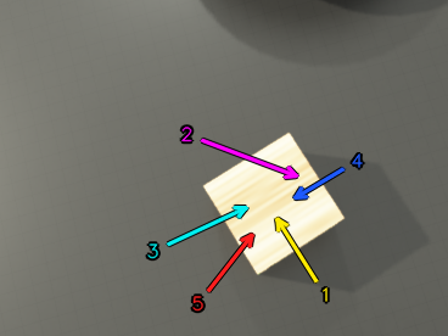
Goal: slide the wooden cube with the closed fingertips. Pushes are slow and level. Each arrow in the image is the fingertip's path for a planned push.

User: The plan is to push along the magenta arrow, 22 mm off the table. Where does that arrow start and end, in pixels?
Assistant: From (202, 140) to (296, 175)

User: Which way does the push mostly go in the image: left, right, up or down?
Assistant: right

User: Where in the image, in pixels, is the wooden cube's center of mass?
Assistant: (273, 206)

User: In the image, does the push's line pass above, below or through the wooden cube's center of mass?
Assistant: Above it

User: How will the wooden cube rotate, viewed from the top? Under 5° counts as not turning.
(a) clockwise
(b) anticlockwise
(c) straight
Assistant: a
